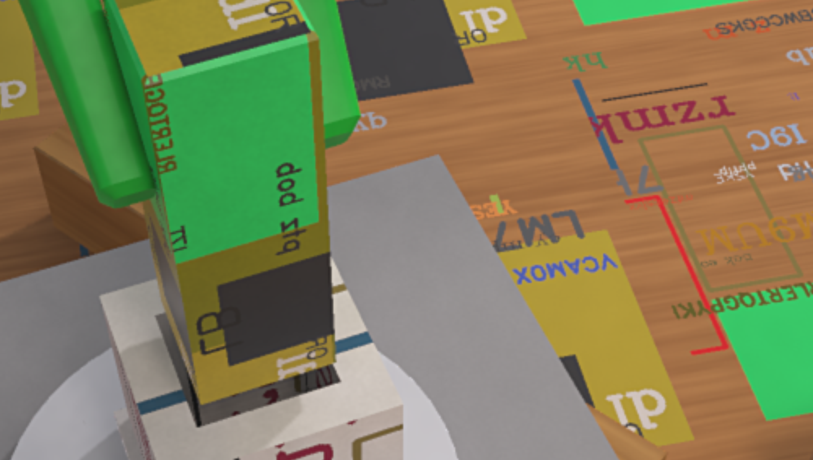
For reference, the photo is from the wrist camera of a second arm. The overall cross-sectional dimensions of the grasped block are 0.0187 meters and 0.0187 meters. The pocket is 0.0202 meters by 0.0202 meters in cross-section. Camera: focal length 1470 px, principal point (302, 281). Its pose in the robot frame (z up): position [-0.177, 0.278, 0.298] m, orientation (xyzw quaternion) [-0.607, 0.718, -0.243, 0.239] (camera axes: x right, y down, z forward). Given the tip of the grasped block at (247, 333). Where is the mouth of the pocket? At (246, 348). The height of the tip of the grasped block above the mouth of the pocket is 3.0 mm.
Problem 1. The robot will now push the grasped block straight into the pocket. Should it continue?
Yes. It's lined up and straight, so push it straight in.
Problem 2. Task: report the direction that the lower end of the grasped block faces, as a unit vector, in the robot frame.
[0.00, 0.00, -1.00]
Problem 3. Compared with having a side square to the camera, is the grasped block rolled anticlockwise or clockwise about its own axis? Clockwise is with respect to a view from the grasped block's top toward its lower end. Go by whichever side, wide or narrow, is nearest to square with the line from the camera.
Anticlockwise
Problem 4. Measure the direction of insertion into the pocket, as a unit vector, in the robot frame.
[0.00, 0.00, -1.00]
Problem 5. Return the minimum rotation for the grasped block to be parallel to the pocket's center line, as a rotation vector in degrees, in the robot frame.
[0, 0, 0]
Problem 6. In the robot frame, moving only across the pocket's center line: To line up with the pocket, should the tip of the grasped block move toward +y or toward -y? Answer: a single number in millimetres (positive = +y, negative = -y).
0.4
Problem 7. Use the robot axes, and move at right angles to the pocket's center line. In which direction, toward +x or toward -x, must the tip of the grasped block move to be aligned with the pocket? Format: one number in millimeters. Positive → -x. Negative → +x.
0.1
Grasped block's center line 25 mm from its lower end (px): (231, 208)
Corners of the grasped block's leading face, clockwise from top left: (167, 305), (287, 269), (330, 363), (204, 402)
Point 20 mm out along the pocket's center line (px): (233, 252)
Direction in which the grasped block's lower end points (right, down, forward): [0.05, 0.64, 0.77]
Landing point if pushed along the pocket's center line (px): (248, 347)
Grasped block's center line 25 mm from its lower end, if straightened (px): (231, 208)
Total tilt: 0°
